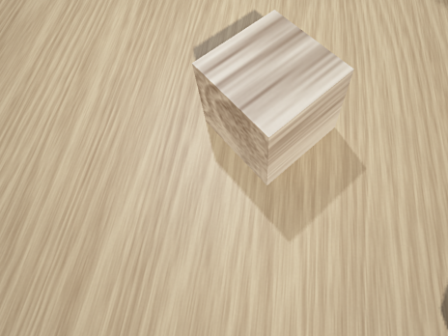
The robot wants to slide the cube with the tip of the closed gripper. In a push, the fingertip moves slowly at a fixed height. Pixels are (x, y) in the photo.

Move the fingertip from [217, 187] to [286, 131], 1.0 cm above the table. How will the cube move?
It slides, and turns counterclockwise by about 35° (seen from above).
